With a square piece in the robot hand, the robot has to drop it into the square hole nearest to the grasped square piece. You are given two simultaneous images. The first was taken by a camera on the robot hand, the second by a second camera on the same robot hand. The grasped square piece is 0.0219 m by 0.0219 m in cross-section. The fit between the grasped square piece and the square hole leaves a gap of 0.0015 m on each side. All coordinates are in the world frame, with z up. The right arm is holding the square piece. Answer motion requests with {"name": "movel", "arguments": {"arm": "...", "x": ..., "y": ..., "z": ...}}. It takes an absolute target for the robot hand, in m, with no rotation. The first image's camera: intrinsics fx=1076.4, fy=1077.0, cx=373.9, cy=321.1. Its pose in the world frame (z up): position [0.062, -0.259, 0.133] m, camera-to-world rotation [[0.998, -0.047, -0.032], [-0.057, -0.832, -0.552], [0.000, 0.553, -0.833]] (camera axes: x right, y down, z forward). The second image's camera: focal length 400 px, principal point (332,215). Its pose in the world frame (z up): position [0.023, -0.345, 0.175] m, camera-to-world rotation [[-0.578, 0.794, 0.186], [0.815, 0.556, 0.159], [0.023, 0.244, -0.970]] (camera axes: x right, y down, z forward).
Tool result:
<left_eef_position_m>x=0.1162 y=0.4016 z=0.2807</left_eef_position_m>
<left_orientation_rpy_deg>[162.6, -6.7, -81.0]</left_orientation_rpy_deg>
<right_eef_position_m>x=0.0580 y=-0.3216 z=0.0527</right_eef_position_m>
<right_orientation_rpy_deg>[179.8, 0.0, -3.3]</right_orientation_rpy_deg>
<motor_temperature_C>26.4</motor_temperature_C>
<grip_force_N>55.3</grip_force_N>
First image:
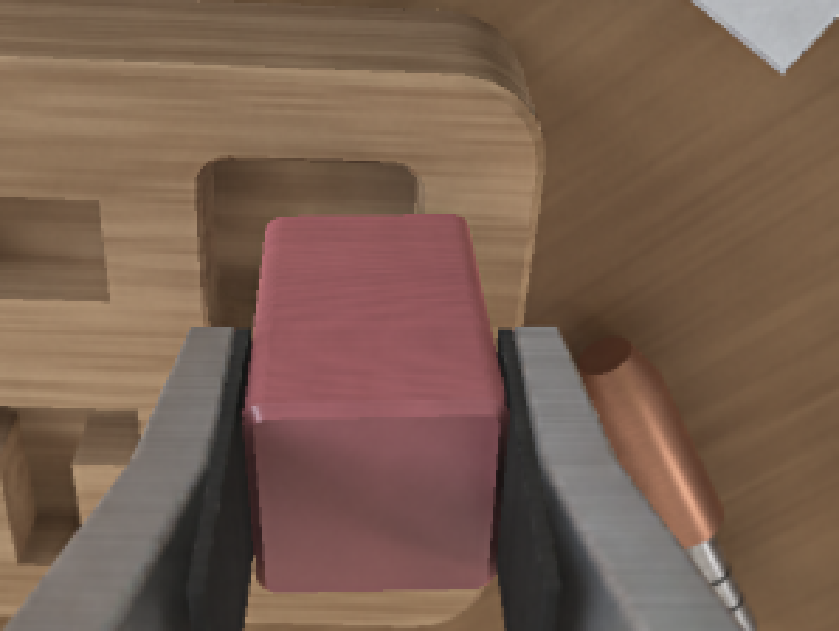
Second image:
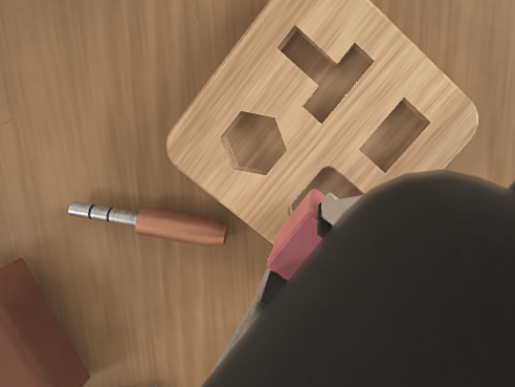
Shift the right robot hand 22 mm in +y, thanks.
{"name": "movel", "arguments": {"arm": "right", "x": 0.0580, "y": -0.2996, "z": 0.0527}}
